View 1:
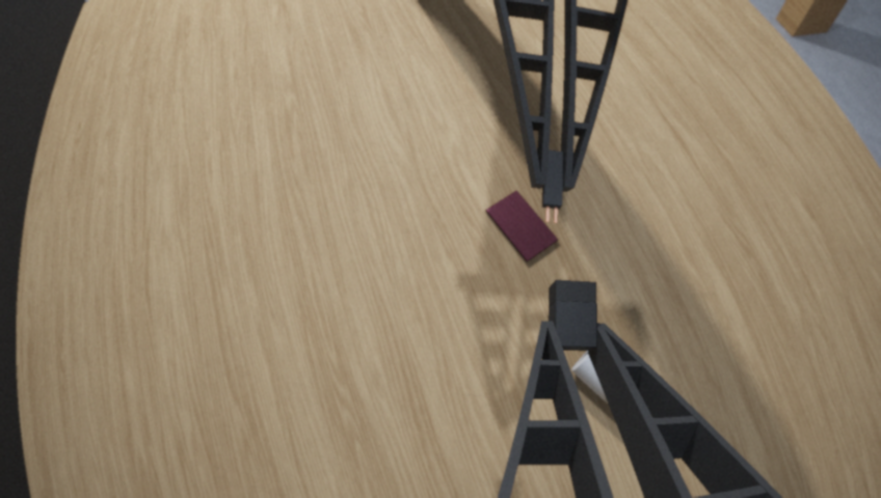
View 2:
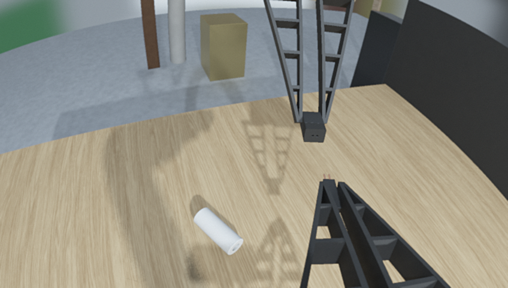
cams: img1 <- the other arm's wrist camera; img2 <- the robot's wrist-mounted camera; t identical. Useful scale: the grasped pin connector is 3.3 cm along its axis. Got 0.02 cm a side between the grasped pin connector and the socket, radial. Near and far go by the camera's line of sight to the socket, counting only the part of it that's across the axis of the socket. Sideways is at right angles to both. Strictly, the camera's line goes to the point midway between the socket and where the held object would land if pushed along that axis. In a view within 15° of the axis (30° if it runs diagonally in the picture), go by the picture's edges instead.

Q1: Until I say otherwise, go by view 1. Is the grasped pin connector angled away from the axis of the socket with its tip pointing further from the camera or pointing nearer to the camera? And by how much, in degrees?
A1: 4° further
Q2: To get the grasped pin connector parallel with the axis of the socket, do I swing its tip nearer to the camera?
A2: Yes
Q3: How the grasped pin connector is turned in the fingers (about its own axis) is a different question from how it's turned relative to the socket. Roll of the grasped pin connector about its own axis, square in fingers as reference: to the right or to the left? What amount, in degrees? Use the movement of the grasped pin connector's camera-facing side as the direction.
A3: Unclear from this view: somewhere between 35° left and 10° right. A closer look or another angle would help.
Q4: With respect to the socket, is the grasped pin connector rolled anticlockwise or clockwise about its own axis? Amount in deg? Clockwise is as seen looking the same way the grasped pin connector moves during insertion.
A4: Hard to tell from this view: somewhere between 35° clockwise and 10° anticlockwise. A closer look or another angle would help.
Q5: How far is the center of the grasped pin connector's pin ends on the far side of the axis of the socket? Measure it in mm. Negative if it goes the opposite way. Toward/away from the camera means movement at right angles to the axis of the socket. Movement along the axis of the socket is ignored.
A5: +8.6
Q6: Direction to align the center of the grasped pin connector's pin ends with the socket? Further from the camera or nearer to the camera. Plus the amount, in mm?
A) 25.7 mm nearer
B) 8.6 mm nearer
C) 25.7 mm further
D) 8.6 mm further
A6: B
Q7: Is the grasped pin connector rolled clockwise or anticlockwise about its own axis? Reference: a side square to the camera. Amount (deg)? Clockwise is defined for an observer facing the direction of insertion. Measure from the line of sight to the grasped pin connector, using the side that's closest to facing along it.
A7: Unclear from this view: somewhere between 27° clockwise and 18° anticlockwise. A closer look or another angle would help.
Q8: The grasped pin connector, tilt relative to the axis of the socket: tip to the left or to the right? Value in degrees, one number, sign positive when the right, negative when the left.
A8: -3
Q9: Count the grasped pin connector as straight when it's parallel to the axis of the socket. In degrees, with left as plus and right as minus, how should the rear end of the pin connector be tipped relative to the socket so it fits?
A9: +3°
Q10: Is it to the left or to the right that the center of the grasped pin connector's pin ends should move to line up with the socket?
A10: Right
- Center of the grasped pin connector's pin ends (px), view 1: (551, 222)
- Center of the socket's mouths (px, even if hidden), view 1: (572, 285)
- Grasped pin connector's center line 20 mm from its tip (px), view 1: (552, 178)
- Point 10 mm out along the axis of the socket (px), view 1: (571, 259)
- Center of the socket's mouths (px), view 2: (314, 135)
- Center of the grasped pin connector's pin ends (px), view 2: (326, 174)
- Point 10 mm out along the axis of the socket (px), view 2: (317, 144)
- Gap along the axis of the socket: 29.5 mm
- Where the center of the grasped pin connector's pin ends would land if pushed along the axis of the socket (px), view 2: (319, 146)
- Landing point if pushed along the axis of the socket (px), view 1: (551, 291)
